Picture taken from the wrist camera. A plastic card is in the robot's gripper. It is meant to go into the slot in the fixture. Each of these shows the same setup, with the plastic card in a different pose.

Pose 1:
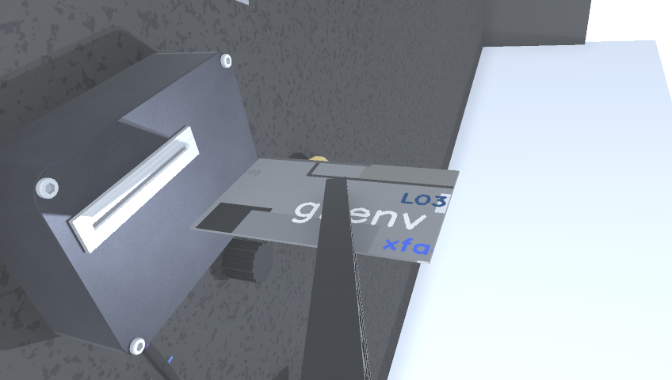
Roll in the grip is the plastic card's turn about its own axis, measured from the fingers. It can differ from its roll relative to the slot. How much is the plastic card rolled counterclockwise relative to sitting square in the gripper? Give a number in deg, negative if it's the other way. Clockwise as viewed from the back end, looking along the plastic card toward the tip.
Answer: -3

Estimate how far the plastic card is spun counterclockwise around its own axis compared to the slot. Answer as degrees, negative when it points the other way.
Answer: -3

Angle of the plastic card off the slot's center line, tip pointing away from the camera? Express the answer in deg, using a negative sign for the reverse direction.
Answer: 0

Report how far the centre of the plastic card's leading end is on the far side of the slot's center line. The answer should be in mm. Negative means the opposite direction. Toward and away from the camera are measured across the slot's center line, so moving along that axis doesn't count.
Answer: 18.4

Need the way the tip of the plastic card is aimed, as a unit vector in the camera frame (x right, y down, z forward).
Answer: [-0.92, -0.09, 0.38]

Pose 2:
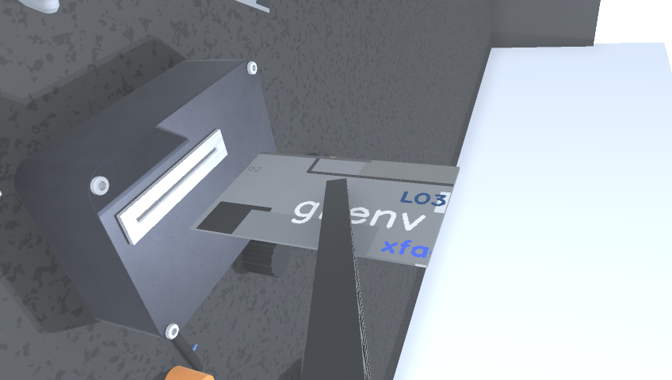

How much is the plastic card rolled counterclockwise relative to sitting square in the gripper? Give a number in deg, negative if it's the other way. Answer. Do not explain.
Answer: 0

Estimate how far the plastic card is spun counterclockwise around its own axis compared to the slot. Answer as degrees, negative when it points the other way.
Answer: 0

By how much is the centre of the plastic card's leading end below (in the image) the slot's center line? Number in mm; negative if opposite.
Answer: 0.0

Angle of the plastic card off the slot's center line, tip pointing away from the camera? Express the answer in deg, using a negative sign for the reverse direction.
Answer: 0

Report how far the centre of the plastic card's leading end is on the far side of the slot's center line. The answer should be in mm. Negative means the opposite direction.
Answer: 0.0

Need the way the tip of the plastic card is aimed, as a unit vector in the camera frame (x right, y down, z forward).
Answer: [-0.91, -0.10, 0.39]

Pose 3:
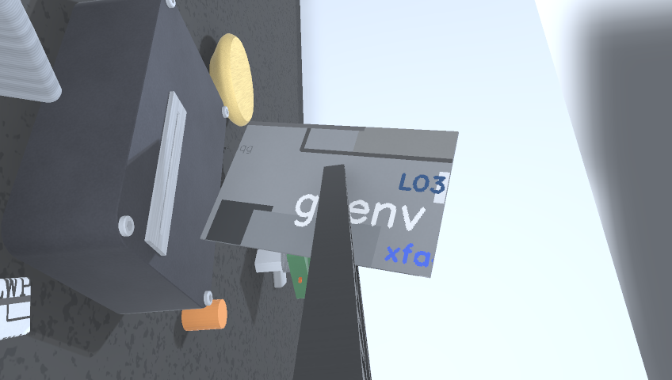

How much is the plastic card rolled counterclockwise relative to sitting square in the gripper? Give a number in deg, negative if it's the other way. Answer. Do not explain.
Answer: 26

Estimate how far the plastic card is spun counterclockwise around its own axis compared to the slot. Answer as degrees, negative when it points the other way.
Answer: 0

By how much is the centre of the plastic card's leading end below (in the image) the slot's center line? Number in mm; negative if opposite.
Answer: 5.3

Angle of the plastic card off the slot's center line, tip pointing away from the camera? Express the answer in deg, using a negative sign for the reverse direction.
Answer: 19

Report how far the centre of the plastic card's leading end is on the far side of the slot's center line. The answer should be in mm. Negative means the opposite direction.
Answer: 5.0

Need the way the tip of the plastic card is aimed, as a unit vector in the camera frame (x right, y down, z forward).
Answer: [-0.91, -0.10, 0.39]

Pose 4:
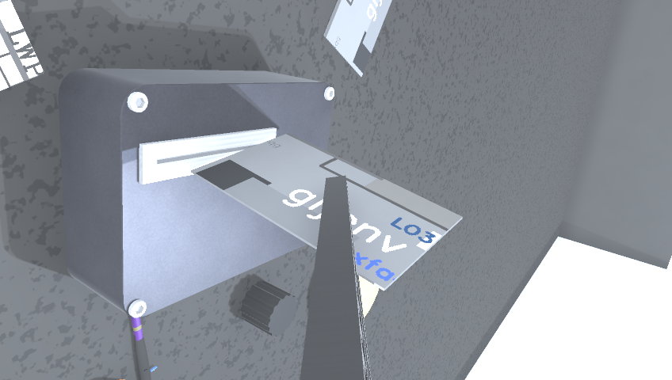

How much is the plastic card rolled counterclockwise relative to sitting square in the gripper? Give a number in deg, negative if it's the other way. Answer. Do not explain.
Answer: -12

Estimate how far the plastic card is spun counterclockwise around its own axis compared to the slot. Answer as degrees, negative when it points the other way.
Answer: 10

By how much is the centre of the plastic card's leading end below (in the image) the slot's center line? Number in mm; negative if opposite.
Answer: -4.1

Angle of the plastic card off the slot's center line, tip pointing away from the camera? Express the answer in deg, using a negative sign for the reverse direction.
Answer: -3

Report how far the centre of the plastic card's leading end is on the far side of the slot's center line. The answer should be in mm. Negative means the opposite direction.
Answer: 12.0

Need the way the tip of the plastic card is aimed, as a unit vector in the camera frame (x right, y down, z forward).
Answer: [-0.78, -0.41, 0.47]

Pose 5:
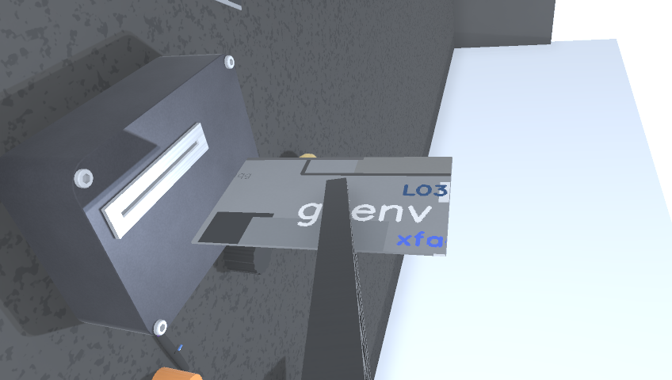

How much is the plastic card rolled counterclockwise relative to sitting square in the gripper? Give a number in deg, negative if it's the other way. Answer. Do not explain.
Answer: 1

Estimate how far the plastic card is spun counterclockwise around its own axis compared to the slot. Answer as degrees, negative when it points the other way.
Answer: 1

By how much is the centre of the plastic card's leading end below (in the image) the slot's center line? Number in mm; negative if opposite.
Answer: 7.1

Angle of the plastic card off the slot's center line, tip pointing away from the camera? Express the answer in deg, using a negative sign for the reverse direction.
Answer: -3

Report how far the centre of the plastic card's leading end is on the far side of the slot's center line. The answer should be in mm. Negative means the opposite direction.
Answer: -3.1

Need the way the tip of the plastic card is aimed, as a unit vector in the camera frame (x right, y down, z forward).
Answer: [-0.96, -0.01, 0.28]

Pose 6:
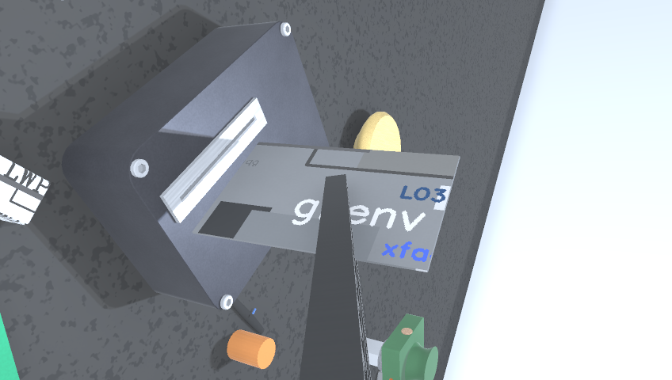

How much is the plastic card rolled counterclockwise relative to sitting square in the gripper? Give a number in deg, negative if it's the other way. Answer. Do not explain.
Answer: 8

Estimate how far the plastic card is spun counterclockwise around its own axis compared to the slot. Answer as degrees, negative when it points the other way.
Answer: 0

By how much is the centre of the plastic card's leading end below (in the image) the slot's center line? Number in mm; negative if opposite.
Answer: 11.3

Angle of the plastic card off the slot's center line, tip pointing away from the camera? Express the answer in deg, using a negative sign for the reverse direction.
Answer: -6

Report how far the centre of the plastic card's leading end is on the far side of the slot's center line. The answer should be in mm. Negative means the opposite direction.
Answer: -4.6

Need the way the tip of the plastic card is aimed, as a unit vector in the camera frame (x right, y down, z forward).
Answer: [-0.91, -0.10, 0.39]

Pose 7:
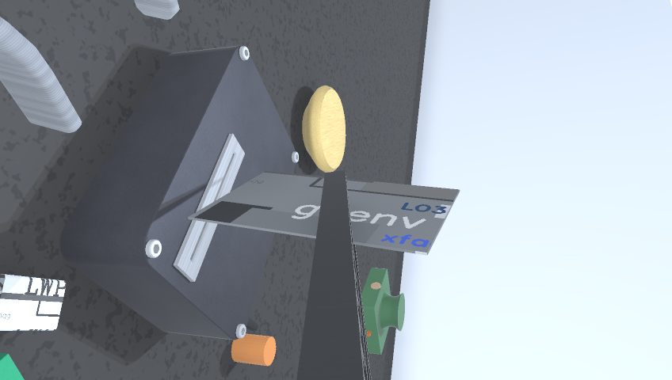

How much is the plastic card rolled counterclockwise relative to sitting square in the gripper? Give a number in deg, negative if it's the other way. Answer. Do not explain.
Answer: -15

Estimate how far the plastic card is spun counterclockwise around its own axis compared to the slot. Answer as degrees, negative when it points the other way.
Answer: -33

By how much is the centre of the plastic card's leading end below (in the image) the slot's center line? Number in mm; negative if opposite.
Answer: -4.4

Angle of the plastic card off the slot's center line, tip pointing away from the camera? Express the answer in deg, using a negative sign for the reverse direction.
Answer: 4

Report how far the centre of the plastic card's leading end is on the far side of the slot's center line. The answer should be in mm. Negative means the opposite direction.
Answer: -5.8

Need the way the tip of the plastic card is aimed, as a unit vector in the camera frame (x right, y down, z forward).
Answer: [-0.91, -0.10, 0.39]

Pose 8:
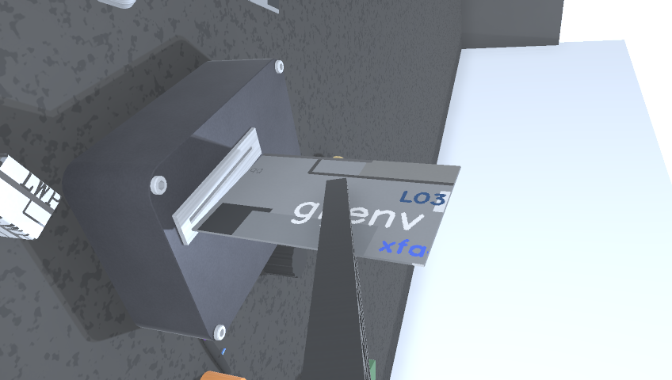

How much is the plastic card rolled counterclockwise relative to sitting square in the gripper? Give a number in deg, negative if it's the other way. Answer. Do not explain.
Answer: 0

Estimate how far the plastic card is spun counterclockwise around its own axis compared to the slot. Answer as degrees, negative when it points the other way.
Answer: 0

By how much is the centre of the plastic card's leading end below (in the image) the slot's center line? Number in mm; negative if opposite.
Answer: 3.2

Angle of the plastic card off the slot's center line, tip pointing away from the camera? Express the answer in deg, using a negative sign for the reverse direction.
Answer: 5

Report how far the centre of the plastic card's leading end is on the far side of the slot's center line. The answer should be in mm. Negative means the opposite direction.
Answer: -4.7

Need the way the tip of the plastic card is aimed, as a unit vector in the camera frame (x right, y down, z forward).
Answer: [-0.90, -0.08, 0.42]
